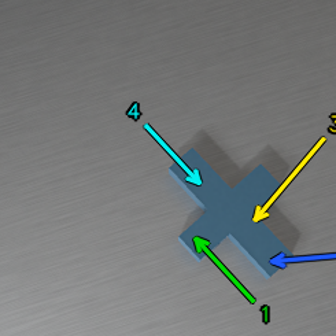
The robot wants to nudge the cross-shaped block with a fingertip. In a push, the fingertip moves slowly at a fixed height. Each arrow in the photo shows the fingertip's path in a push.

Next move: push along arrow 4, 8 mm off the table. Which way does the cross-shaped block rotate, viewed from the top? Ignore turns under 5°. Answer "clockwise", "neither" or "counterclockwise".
neither
